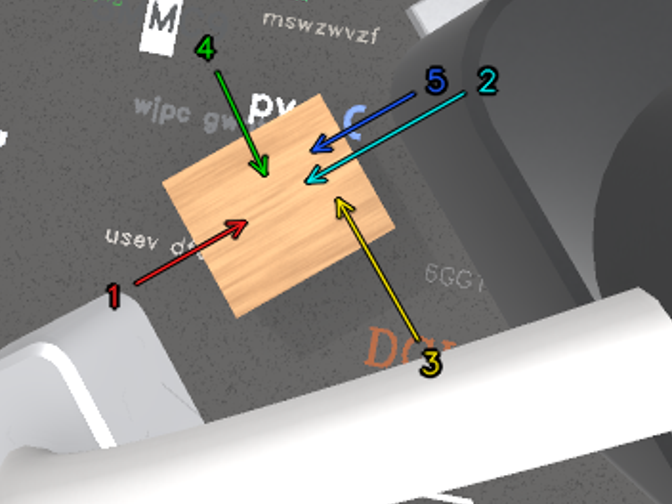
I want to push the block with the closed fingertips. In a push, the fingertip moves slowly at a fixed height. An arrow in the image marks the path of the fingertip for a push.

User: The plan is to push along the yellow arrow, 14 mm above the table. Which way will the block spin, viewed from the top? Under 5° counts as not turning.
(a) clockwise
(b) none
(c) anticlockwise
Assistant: c
